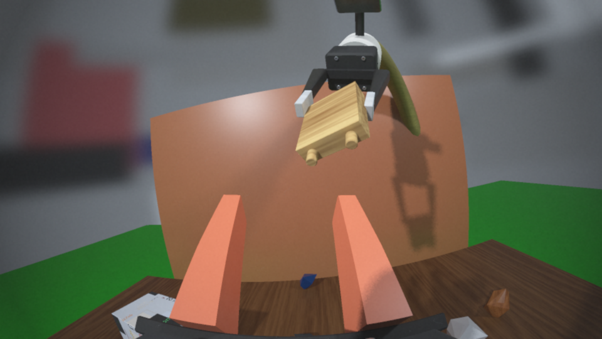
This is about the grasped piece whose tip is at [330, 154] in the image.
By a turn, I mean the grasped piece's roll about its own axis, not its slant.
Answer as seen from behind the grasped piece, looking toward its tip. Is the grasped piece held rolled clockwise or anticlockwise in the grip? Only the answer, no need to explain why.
Clockwise
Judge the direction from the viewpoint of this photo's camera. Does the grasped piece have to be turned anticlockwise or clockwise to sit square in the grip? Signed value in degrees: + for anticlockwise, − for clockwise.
-27
